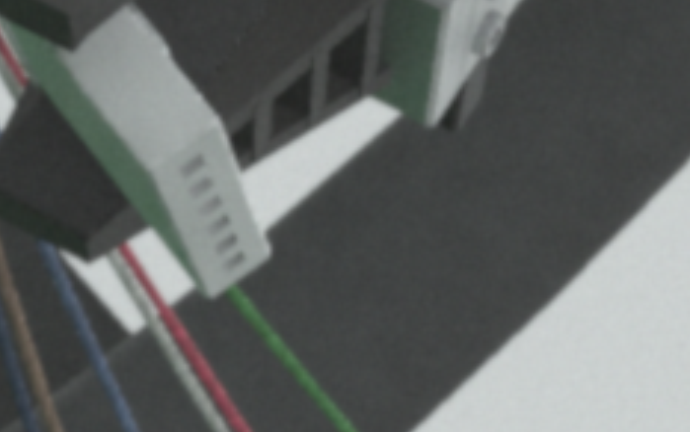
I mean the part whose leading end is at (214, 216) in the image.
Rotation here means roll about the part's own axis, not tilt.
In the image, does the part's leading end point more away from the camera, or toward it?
Toward
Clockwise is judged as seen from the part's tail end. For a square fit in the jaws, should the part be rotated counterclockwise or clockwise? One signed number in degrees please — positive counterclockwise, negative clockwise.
+12.7
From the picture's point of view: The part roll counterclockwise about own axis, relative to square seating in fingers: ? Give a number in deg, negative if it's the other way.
+12.7
